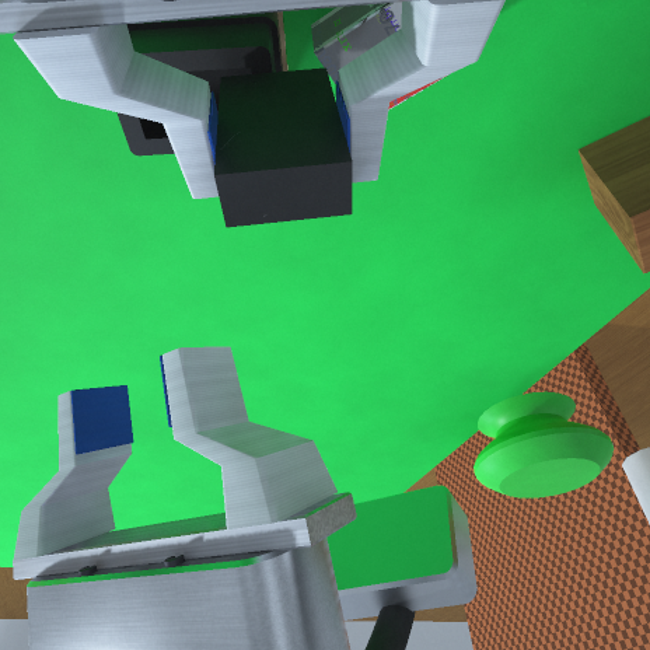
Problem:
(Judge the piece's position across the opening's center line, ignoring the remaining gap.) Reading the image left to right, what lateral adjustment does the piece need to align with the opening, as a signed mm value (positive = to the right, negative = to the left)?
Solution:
-24 mm

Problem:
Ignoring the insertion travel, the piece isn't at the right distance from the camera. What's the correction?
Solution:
Move it farther from the camera.

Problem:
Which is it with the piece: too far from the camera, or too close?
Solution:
Too close to the camera, 9 mm.

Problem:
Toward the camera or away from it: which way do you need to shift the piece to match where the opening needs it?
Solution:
Away

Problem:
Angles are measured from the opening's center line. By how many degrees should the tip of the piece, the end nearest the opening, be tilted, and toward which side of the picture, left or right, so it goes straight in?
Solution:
3.2° to the right

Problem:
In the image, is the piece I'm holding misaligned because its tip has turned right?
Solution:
No

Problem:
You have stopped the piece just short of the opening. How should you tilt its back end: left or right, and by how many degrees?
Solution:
Left, 3.2°
